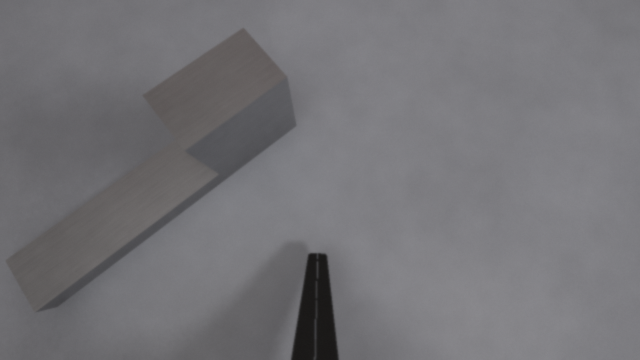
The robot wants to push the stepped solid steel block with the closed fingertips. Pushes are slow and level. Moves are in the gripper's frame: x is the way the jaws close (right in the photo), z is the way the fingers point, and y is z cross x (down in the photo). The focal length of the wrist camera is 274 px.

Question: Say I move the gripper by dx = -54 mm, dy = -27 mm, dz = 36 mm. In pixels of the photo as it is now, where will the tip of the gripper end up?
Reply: [211, 160]

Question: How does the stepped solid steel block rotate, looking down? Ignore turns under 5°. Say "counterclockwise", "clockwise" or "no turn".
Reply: no turn

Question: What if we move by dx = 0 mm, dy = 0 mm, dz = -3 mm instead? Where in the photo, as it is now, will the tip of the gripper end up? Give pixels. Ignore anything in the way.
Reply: [317, 264]

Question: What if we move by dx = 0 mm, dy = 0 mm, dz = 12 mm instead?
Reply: [318, 236]
